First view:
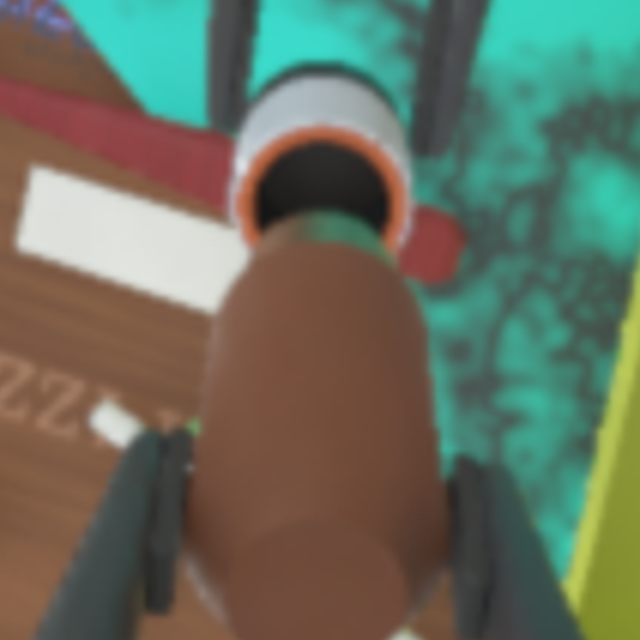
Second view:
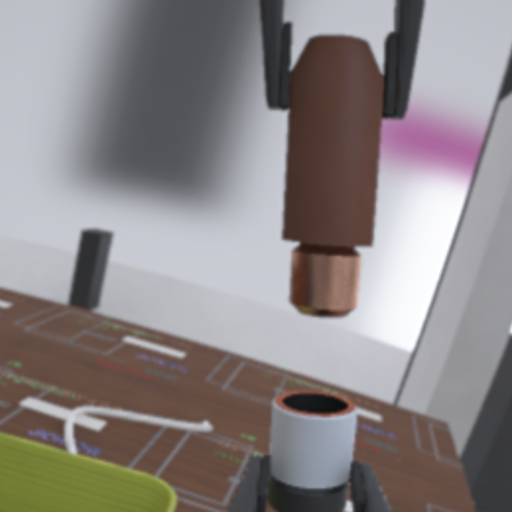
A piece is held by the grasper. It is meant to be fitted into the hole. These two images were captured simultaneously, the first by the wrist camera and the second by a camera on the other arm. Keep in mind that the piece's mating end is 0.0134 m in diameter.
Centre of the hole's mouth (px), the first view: [321, 206]
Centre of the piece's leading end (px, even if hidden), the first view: [320, 277]
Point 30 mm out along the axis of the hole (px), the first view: [320, 329]
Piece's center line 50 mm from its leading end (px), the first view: [316, 570]
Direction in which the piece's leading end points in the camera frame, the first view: [0.07, -0.44, 0.89]
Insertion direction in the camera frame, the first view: [0.07, -0.44, 0.89]
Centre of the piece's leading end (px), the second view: [322, 313]
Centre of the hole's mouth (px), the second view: [315, 403]
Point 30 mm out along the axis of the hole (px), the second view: [326, 255]
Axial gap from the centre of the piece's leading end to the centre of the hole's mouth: 18.5 mm
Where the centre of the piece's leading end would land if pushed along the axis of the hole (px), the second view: [315, 403]
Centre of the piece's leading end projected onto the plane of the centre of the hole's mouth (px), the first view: [321, 206]
